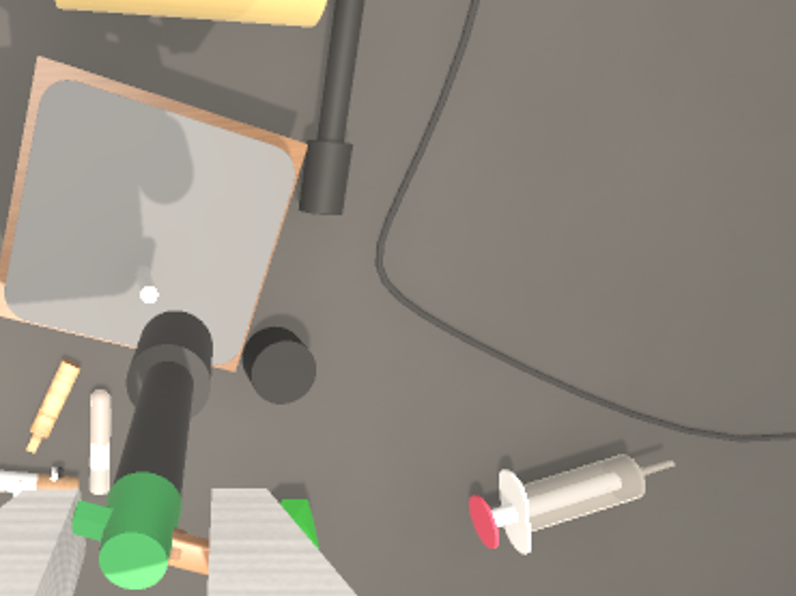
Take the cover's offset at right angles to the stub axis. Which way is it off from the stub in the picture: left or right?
Right
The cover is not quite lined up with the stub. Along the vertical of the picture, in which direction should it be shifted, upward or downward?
Downward
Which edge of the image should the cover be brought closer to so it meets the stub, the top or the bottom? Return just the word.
bottom
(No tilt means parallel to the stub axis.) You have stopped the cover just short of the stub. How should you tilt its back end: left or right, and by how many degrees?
Right, 10°
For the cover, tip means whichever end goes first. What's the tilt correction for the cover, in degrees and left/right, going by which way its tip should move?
10° left
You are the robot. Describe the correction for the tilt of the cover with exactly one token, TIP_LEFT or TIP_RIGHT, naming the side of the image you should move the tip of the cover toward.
TIP_LEFT
